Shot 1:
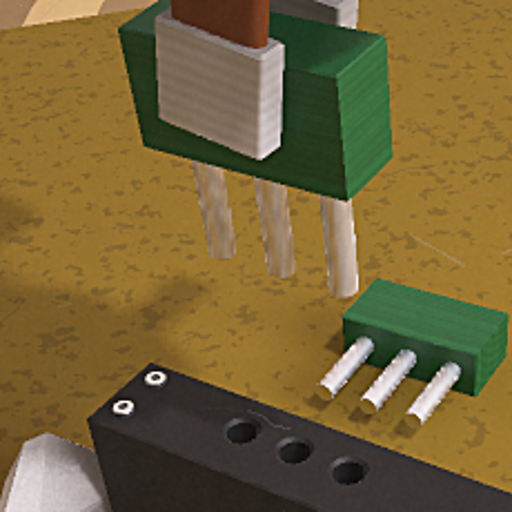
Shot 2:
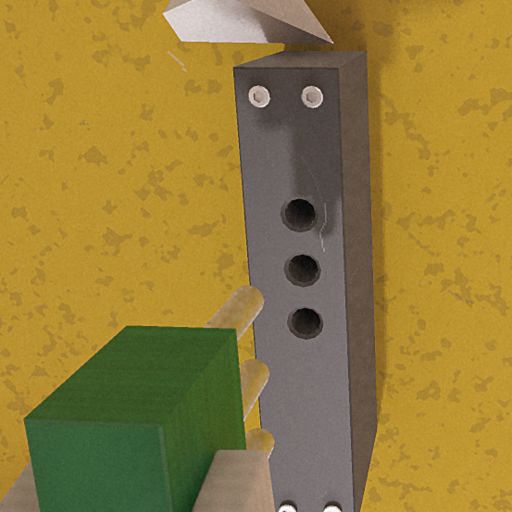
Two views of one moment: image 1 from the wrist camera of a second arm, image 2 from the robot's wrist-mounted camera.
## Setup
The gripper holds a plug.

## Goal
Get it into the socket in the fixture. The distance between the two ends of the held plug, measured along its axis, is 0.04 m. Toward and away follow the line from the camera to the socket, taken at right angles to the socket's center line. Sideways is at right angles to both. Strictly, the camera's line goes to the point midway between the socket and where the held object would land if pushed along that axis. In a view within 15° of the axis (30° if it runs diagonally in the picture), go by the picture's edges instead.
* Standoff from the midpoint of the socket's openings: 39 mm
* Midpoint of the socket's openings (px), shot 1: [294, 449]
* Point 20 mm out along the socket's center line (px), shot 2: [276, 313]
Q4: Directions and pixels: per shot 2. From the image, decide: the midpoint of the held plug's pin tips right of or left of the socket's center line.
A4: Right
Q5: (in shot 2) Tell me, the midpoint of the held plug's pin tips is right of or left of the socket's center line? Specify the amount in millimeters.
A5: Right, 2 mm
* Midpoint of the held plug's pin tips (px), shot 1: [282, 269]
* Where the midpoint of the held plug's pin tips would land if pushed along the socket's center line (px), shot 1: [301, 445]
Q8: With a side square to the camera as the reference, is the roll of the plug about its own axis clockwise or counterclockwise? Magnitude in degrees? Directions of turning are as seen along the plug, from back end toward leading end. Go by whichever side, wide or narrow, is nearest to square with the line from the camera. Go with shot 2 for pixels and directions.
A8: Counterclockwise, 32.5°
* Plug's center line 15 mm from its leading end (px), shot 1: [270, 188]
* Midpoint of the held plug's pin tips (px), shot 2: [254, 372]
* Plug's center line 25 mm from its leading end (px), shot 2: [183, 484]
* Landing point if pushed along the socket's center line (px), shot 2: [310, 272]
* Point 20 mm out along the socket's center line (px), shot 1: [284, 365]
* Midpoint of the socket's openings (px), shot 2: [302, 269]
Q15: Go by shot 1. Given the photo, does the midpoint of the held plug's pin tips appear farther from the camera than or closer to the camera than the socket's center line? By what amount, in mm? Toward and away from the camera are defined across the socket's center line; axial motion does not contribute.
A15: Farther, 1 mm
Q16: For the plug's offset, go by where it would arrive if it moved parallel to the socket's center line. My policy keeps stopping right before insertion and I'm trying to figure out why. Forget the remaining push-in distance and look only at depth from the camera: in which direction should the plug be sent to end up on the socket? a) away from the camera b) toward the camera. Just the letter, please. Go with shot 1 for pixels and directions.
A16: b
